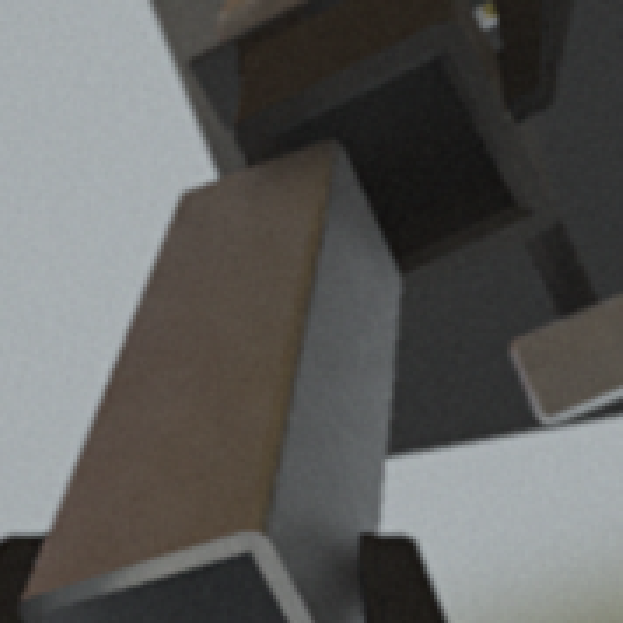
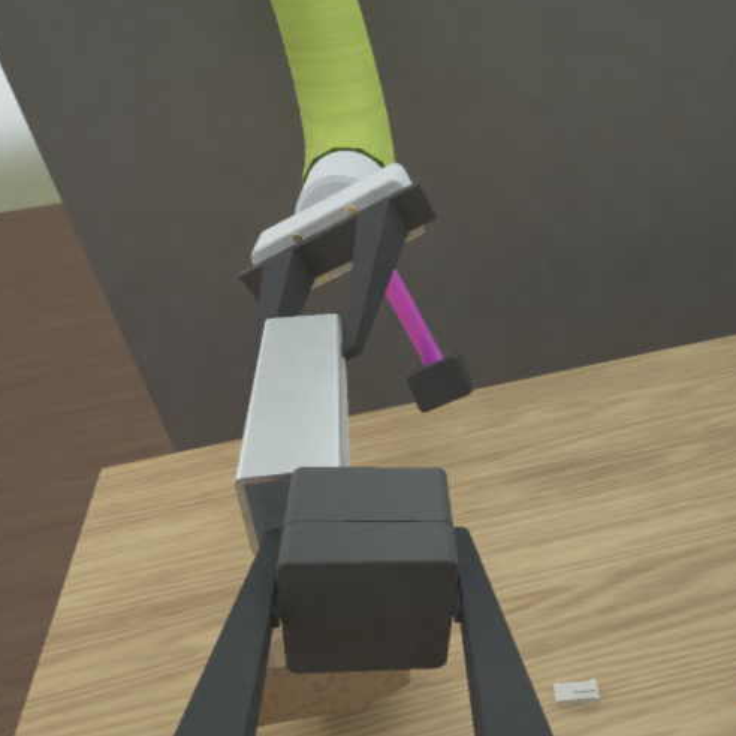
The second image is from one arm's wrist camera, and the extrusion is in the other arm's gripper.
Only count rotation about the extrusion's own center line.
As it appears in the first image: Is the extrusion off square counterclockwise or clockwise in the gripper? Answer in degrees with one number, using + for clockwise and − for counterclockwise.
-26
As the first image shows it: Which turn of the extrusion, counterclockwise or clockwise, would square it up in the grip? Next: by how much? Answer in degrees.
Clockwise, 26 degrees
